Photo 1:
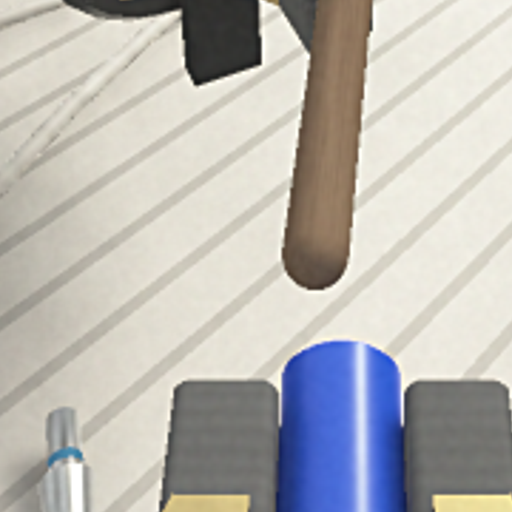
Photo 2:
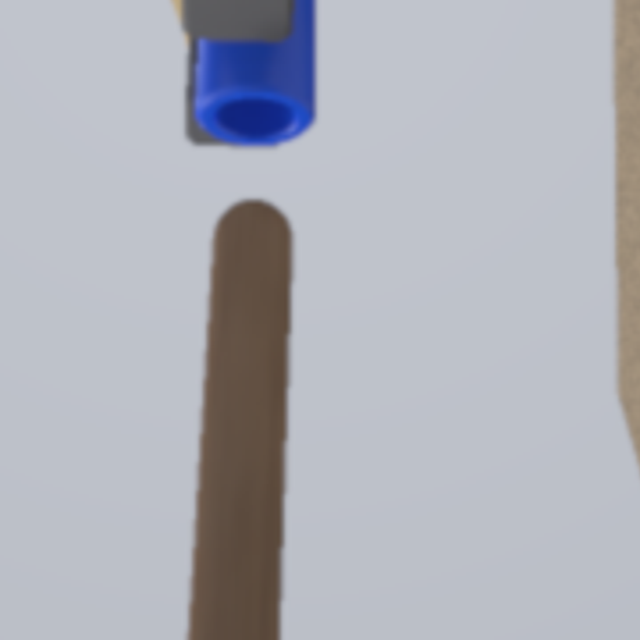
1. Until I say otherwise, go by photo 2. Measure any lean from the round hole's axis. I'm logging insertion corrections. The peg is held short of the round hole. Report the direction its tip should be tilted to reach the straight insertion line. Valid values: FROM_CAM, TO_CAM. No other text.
FROM_CAM

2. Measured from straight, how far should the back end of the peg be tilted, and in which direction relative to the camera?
5°, toward the camera

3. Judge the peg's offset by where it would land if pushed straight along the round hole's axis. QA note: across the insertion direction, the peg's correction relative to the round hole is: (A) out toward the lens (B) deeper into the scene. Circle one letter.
B

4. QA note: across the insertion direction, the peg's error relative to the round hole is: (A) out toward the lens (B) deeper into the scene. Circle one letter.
A
